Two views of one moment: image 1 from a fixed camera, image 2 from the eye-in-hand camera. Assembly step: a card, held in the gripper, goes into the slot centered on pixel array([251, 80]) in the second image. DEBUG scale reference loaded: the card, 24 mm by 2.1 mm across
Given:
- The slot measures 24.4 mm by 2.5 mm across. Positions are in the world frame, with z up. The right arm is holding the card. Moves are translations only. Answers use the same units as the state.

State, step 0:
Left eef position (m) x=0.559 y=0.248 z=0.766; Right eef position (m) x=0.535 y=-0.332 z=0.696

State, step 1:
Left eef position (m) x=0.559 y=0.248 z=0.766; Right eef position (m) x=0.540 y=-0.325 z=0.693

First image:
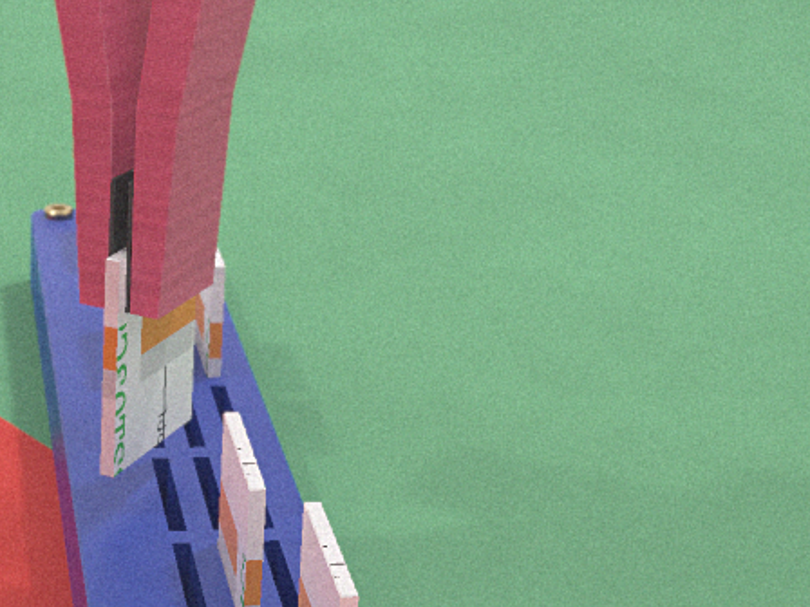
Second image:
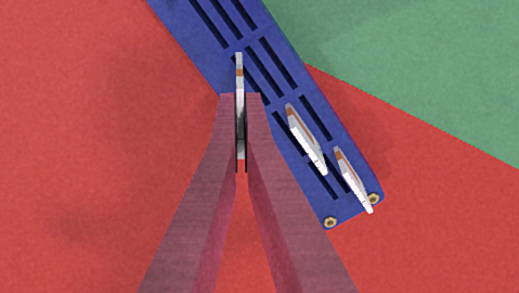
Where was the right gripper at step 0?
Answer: x=0.535 y=-0.332 z=0.696

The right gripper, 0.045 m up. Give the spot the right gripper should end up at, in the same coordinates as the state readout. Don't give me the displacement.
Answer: x=0.540 y=-0.325 z=0.738
